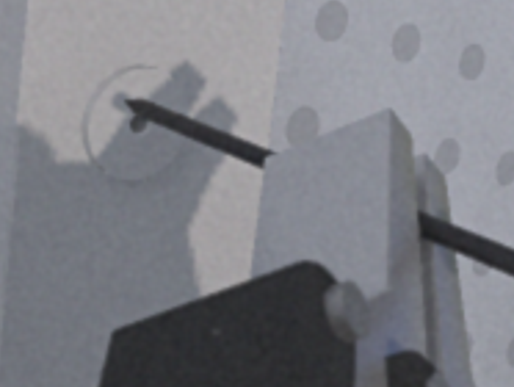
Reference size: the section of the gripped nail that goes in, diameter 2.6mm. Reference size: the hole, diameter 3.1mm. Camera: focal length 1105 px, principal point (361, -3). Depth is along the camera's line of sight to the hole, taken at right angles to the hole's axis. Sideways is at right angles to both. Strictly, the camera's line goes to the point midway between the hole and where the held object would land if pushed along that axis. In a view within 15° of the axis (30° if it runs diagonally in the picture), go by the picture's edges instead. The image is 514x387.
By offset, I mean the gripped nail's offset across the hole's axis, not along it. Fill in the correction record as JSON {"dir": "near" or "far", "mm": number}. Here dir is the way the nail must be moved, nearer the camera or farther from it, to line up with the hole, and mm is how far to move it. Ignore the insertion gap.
{"dir": "far", "mm": 7.0}
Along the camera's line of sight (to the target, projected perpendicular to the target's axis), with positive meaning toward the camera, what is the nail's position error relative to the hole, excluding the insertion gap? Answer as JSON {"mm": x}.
{"mm": 7.0}
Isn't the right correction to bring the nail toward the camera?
No
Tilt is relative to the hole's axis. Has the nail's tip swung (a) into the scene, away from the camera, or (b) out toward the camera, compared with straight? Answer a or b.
b
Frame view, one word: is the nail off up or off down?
up
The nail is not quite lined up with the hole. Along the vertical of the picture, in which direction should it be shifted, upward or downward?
Downward
